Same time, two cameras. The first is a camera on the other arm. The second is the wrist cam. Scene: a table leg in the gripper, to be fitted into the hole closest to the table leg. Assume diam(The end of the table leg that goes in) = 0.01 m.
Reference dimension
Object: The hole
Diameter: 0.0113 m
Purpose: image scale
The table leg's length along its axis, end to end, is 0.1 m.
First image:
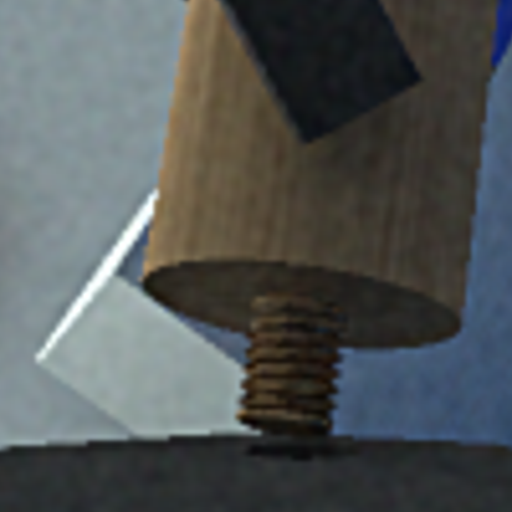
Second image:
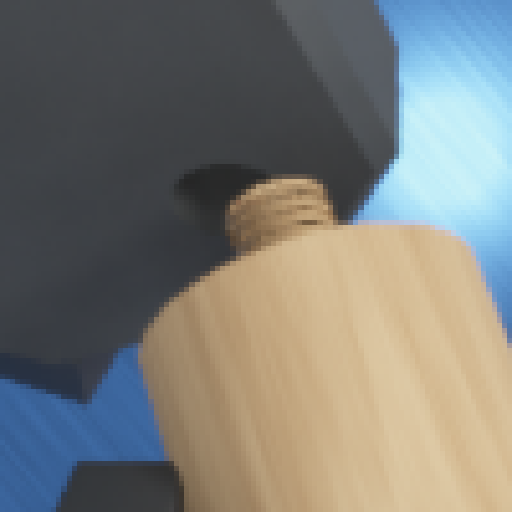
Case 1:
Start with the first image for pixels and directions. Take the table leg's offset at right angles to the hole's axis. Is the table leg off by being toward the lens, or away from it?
Away from the lens, 4.3 mm.
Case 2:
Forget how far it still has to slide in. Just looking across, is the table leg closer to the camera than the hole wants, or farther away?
farther away
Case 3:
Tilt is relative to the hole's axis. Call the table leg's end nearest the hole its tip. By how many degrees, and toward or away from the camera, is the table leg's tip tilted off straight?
18 degrees, toward the camera.
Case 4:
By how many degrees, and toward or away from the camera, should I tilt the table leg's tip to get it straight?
18 degrees, away from the camera.
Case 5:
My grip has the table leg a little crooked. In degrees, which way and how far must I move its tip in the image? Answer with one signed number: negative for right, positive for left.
-8°
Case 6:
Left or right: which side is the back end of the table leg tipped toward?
Right
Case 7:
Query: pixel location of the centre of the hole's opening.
[302, 450]
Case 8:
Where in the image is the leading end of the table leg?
[284, 427]
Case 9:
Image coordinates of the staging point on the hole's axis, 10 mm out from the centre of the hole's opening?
[302, 345]
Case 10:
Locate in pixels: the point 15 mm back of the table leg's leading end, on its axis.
[304, 280]
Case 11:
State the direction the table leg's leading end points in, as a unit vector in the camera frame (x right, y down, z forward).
[-0.14, 0.95, -0.27]
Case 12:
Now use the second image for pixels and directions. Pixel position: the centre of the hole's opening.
[229, 201]
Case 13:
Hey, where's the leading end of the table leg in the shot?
[274, 205]
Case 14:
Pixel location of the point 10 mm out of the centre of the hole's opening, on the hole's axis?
[224, 286]
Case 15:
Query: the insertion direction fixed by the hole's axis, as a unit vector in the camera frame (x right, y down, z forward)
[-0.01, -0.80, 0.60]
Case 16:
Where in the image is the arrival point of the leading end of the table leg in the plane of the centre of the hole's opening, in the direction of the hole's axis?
[274, 191]
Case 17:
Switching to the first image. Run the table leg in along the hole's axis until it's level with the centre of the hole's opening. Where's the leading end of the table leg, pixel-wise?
[284, 444]
